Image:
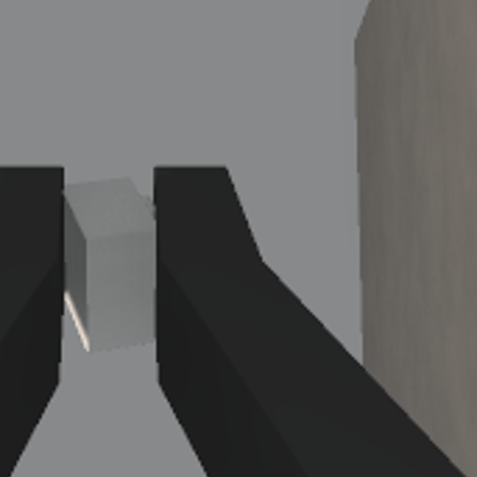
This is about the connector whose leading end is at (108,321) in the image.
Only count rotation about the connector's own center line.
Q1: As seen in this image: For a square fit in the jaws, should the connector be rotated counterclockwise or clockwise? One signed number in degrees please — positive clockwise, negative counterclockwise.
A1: 15
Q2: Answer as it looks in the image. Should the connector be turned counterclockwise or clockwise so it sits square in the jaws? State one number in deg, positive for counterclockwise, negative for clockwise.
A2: -15
